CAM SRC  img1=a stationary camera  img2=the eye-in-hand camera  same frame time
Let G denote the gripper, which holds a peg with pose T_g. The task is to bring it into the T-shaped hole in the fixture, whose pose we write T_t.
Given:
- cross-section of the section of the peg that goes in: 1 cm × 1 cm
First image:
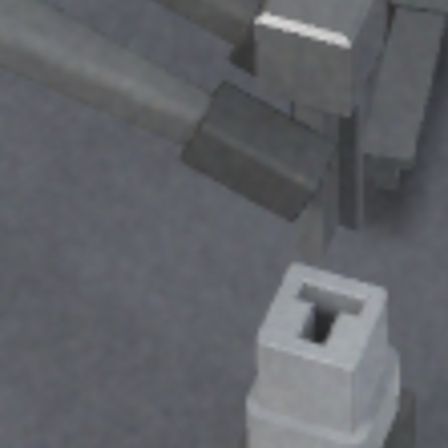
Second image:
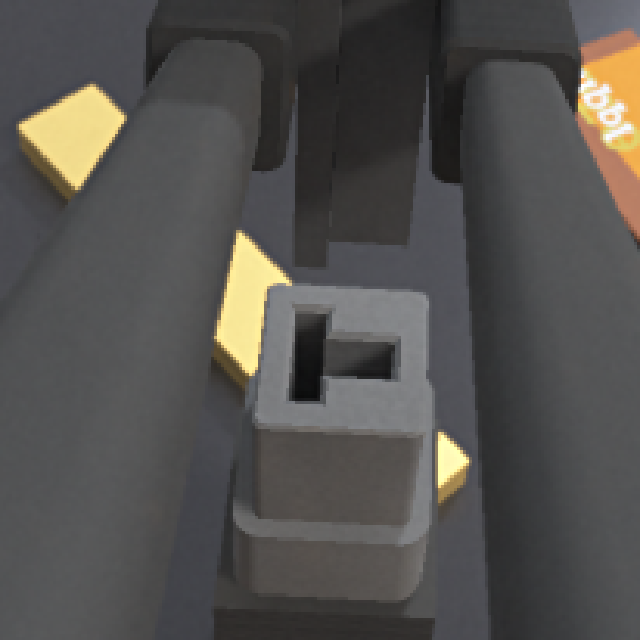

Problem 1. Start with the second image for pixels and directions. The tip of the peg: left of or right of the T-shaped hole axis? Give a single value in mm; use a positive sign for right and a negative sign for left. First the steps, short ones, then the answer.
Bottom at (353, 224), T-shaped hole at (343, 355)
Gap along the axis ≈ 21.4 mm
Pushed straight in, it lands at (344, 355)
Its miss has a component of 1.0 px right
Scale that way ≈ 10.04 px/mm
Offset = 1.0 / 10.04 = 0.1 mm
So: 0.1
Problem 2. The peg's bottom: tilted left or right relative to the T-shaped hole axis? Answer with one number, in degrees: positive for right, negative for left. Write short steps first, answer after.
Bottom at (353, 224)
20 mm back along its center line: (364, 72)
If it were straight, that would be at (364, 73)
The difference has a component of 0.0 px right
At about 12.4 px/mm, that's 0.0 / 12.4 = 0.0 mm
Its top leans asin(0.0 / 20) = 0° that way
So: 0
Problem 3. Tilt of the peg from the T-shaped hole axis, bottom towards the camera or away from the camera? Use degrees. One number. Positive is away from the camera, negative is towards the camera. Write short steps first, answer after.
If it were straight, the peg would be seen about 37° from end-on
It's seen about 37° from end-on
Its top leans 37 - 37 = 0°
So: 0
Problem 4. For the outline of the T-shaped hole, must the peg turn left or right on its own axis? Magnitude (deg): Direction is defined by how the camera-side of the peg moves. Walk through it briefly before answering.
Across its bottom, its midline runs from (297, 221) to (409, 228)
Matched to the T-shaped hole, that would run from (297, 221) to (409, 228)
So it's rolled about 0°
So: 0°
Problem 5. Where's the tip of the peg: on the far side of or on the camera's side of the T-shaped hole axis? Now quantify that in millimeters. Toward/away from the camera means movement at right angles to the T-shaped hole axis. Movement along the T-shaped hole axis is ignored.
0.0 mm
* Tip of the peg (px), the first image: (321, 232)
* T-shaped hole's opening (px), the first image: (322, 314)
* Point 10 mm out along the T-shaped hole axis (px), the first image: (322, 276)
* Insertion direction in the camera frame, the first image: [-0.02, 0.59, 0.81]
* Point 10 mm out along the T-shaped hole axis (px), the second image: (347, 297)
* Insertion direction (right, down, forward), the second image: [-0.09, 0.72, 0.69]
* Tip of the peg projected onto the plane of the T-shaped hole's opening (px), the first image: (322, 314)
